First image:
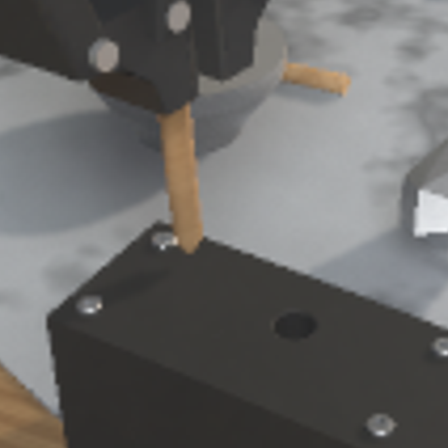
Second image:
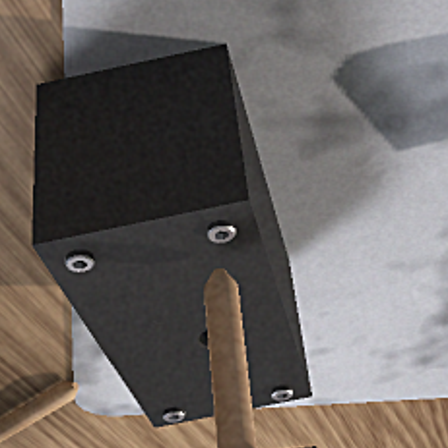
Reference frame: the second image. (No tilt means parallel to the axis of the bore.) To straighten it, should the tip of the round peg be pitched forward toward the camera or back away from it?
The tip should be pitched forward toward the camera.
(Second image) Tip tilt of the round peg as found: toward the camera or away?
As found, the tip is tilted 2° away from the camera.
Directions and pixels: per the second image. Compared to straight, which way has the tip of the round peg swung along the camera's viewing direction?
Away from the camera
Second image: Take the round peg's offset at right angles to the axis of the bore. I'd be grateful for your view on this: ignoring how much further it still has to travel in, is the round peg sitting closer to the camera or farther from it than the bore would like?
closer
